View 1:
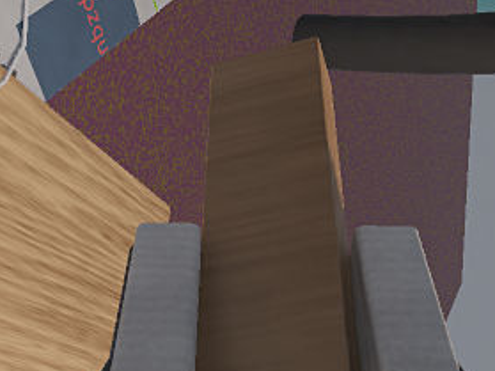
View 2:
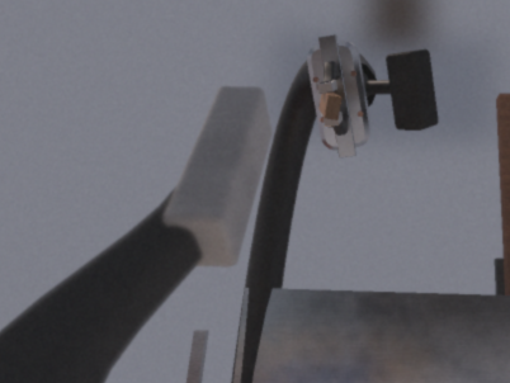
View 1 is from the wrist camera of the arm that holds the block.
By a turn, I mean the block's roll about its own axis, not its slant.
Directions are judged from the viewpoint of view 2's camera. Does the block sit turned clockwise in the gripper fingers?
Yes

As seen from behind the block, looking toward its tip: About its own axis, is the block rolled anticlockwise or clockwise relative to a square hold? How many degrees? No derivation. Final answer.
19° anticlockwise

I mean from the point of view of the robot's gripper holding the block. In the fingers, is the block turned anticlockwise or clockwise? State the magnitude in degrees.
19° anticlockwise
